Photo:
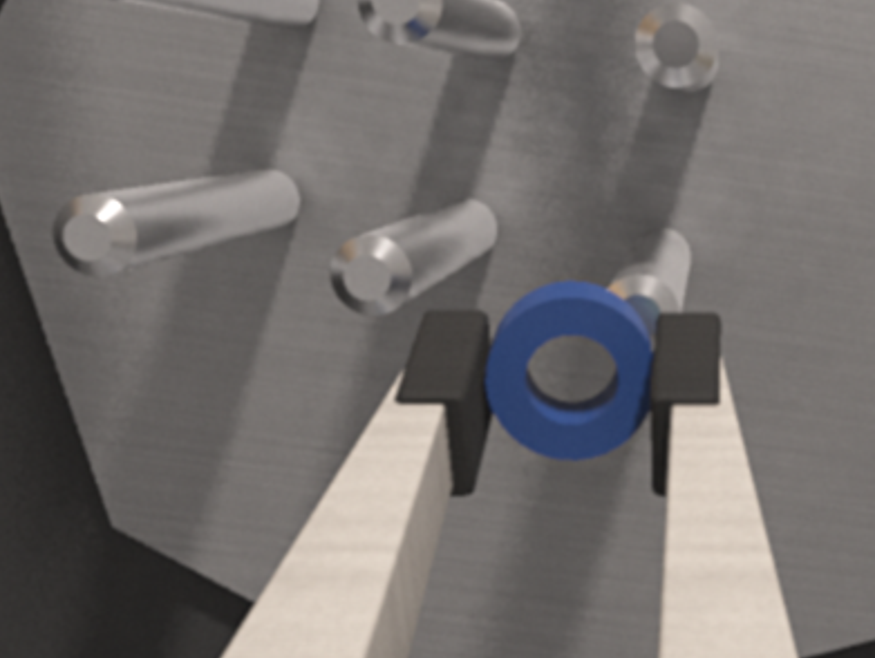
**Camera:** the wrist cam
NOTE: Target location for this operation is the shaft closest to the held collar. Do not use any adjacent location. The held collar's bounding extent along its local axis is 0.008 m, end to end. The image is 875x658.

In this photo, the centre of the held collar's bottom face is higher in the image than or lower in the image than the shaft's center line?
lower
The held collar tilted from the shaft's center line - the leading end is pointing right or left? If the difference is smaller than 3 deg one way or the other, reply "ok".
left
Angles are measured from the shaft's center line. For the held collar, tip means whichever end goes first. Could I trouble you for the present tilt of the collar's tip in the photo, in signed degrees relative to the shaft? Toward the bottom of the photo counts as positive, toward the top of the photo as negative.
-5°
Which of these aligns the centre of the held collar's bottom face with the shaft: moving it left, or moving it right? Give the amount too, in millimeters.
6 mm right
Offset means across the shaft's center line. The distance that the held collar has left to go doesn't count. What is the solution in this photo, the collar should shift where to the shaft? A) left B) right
B
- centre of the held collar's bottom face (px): [572, 359]
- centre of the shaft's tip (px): [638, 316]
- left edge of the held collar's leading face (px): [490, 361]
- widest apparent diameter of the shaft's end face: 46 px
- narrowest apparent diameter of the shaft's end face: 44 px
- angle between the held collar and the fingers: 17 deg
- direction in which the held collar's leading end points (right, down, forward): [-0.14, -0.27, 0.95]
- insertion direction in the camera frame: [-0.05, -0.18, 0.98]
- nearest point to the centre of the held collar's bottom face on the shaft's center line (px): [637, 319]
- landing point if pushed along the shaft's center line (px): [574, 355]
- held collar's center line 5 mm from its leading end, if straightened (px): [566, 368]
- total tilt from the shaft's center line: 7 deg
